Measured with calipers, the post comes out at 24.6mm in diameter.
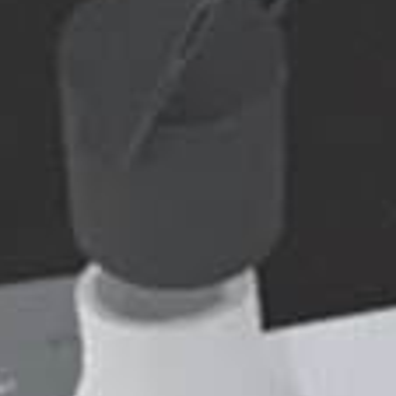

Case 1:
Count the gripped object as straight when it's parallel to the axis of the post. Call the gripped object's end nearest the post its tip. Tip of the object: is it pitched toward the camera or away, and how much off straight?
Away, 14.8°

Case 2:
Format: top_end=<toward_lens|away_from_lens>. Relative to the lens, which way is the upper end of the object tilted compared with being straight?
top_end=toward_lens

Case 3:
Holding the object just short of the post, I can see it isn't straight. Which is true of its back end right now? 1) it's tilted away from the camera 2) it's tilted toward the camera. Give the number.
2

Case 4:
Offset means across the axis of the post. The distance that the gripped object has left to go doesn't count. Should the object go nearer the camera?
No

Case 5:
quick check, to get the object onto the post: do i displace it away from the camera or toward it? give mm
away from the camera, 1.6 mm

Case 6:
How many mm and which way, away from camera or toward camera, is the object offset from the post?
1.6 mm toward the camera.

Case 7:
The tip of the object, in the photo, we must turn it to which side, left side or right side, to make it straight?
right

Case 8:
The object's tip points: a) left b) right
a

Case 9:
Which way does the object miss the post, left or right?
right

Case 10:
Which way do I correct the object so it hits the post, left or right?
left

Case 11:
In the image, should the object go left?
Yes
